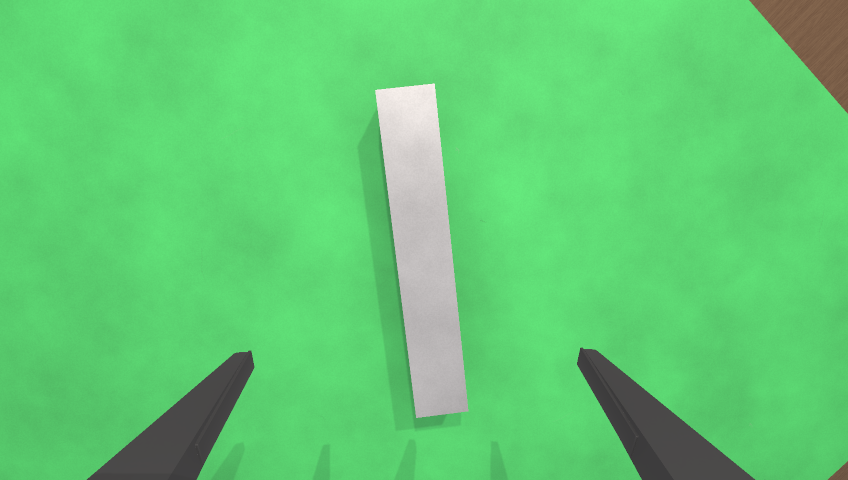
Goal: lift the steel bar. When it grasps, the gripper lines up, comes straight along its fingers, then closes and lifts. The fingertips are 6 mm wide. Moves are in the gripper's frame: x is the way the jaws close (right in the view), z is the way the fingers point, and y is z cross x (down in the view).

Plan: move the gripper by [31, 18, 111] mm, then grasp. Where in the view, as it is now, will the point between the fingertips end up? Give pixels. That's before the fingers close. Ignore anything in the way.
[467, 251]

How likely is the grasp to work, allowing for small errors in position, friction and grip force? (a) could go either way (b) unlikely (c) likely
c

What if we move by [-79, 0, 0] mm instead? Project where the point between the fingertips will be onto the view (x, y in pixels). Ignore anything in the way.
[138, 359]
